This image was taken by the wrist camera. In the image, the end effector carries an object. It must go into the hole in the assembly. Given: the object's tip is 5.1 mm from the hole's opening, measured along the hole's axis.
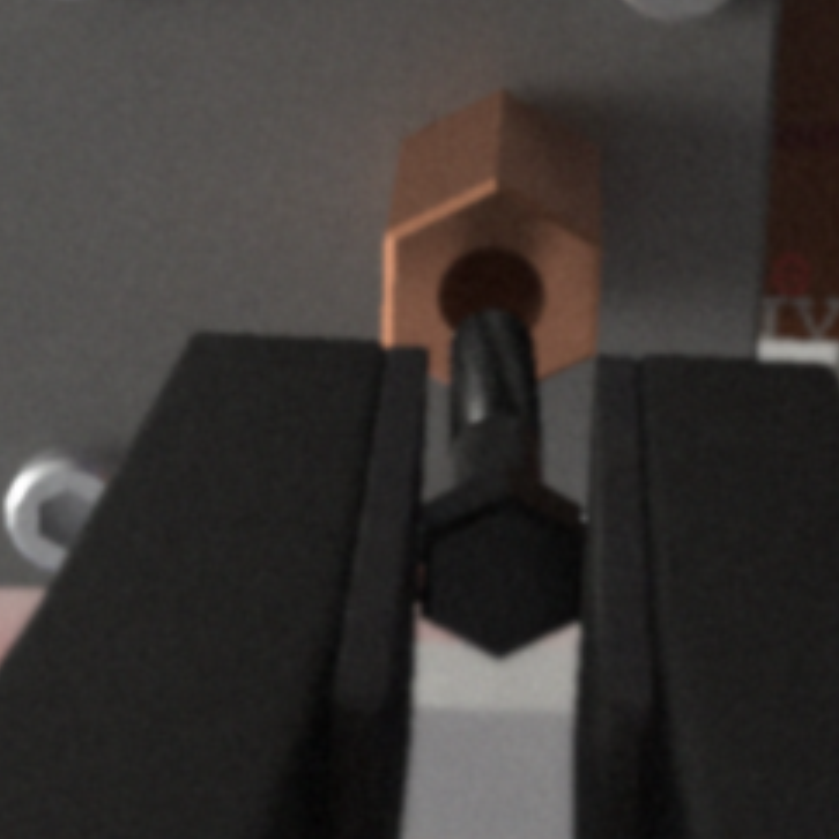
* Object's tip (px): x=491, y=347
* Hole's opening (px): x=491, y=297
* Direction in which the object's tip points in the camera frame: [-0.06, -0.23, 0.97]
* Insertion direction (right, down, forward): [-0.01, -0.23, 0.97]
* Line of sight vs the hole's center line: 24 degrees
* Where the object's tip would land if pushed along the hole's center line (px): x=495, y=299
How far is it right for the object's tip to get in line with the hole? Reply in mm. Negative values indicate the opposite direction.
0
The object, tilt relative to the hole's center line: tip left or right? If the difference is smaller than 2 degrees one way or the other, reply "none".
Left
